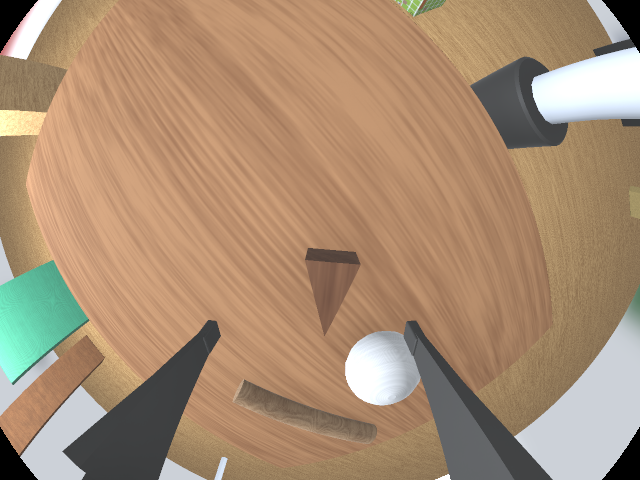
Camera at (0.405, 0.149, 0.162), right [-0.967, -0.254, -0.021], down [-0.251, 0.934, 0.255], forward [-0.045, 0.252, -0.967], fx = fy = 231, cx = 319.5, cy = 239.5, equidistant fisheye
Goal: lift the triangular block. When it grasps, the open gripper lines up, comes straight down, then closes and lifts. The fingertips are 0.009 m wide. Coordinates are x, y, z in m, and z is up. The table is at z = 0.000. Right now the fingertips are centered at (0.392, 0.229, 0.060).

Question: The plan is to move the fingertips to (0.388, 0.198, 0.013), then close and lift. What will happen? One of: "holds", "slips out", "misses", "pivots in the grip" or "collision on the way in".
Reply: holds
